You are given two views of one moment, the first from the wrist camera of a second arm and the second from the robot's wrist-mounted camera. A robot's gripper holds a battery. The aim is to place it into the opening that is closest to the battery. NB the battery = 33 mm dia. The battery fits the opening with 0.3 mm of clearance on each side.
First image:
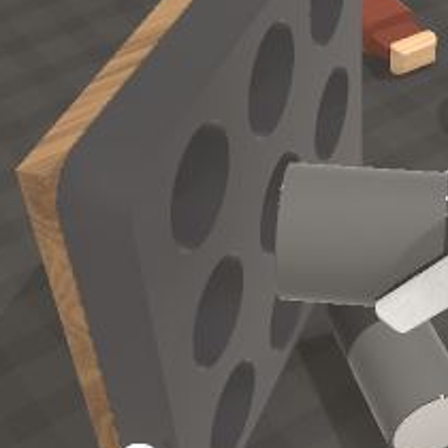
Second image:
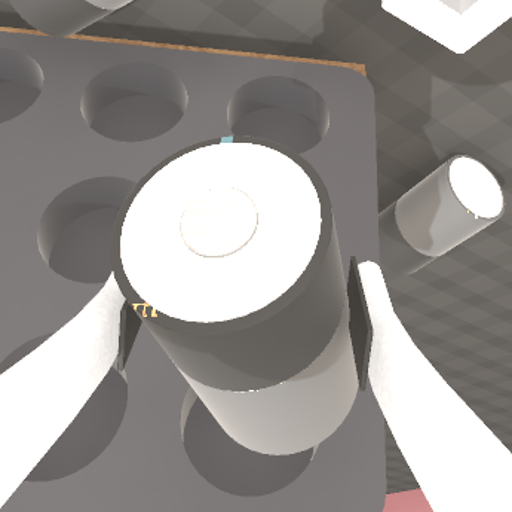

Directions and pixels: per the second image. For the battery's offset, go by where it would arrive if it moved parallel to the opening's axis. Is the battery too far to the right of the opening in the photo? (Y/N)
Y

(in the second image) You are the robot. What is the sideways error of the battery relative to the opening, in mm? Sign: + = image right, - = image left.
+4.8 mm

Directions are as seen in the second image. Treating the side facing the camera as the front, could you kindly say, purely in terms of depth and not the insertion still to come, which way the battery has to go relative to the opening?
Toward the front

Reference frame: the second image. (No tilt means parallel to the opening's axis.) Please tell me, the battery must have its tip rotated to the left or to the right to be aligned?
To the left.
